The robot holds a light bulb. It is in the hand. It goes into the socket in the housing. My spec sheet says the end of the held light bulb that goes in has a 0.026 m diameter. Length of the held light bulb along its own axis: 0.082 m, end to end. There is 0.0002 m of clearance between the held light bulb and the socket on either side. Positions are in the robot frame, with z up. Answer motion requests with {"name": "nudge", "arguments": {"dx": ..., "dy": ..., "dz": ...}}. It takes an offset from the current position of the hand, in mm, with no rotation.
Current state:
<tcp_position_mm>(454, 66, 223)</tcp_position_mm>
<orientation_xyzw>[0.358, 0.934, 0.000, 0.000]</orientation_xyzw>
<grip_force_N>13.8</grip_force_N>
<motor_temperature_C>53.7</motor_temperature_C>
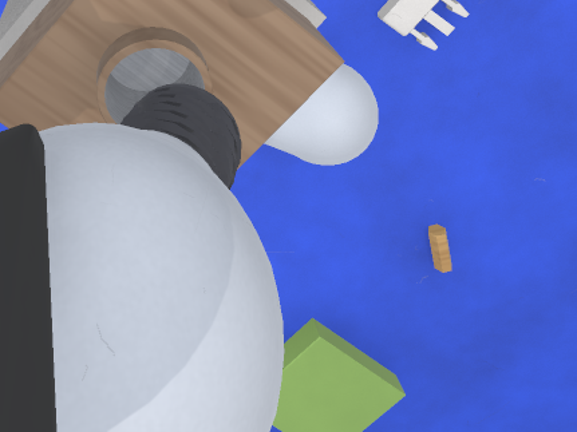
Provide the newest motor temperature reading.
53.7 C
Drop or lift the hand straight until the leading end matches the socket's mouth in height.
{"name": "nudge", "arguments": {"dx": 0, "dy": 0, "dz": -24}}
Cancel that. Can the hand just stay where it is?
{"name": "nudge", "arguments": {"dx": 0, "dy": 0, "dz": 0}}
